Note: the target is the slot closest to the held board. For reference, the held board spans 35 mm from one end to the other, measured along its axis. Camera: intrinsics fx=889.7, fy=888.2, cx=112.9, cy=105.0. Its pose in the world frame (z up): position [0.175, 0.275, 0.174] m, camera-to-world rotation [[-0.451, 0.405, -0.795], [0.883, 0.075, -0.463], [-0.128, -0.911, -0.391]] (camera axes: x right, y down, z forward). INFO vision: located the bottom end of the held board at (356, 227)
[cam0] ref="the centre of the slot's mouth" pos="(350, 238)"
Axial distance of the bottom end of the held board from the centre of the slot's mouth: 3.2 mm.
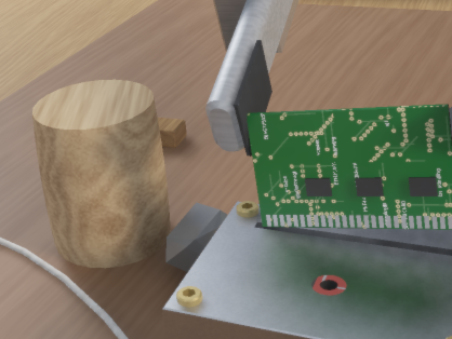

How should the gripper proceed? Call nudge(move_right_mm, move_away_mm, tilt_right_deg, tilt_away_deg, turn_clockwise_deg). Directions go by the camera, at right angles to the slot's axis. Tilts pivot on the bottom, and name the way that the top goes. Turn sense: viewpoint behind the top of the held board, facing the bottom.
nudge(-1.8, -0.5, 5, -8, 3)
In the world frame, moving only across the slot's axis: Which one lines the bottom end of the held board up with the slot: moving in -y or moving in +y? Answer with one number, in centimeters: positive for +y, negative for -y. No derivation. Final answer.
-0.16
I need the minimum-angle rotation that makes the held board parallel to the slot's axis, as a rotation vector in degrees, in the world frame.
[-7, 7, 0]
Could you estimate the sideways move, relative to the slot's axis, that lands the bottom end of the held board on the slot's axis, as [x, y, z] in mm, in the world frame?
[0.9, -1.6, 0.0]
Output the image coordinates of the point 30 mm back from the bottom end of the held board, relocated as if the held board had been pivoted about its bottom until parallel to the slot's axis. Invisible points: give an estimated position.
(354, 131)
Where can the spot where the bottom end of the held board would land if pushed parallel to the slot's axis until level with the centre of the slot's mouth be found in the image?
(356, 237)
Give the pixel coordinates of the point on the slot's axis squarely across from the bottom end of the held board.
(350, 228)
